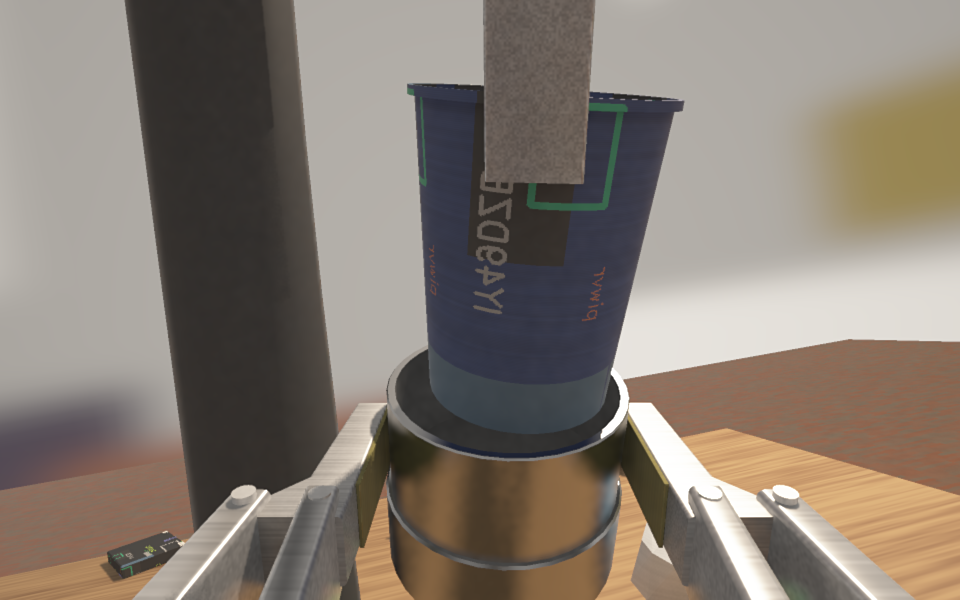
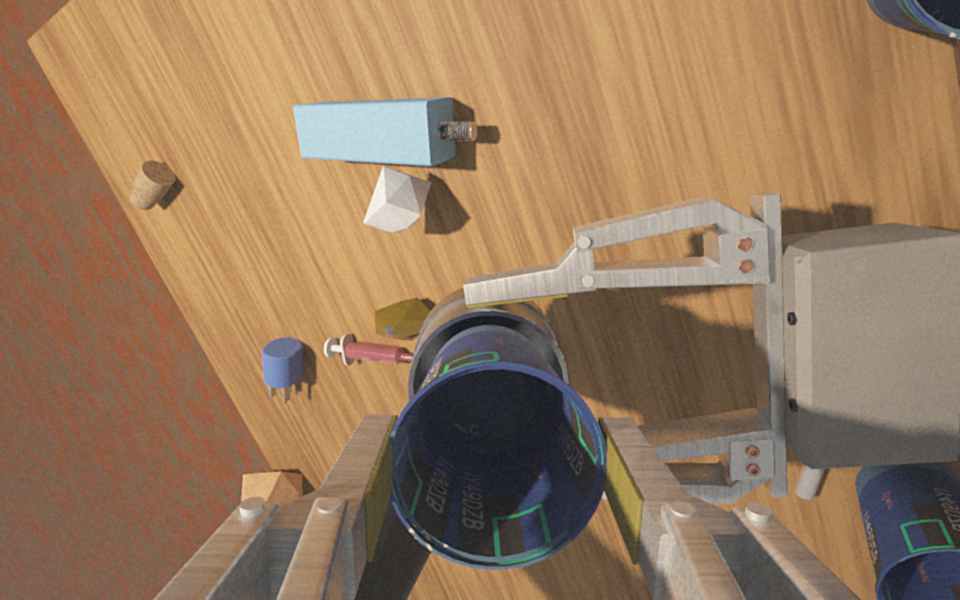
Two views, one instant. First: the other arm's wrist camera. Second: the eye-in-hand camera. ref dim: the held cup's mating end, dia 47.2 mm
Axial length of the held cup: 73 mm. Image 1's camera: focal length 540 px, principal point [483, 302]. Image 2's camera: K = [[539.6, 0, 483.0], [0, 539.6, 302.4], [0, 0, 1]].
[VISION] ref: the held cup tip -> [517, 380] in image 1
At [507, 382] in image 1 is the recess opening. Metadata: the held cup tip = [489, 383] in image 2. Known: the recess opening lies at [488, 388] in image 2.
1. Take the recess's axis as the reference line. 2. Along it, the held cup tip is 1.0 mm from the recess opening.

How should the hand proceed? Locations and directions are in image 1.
It's lined up and straight, so slide it straight in.
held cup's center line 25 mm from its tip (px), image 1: [525, 295]
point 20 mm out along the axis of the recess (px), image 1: [510, 315]
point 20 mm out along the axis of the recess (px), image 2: [489, 408]
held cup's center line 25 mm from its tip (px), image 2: [491, 405]
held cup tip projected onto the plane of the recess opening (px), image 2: [489, 382]
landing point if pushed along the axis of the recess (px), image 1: [517, 383]

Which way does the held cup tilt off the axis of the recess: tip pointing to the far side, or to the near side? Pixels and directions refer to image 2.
far side

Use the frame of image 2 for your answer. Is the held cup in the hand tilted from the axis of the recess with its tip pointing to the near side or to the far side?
far side
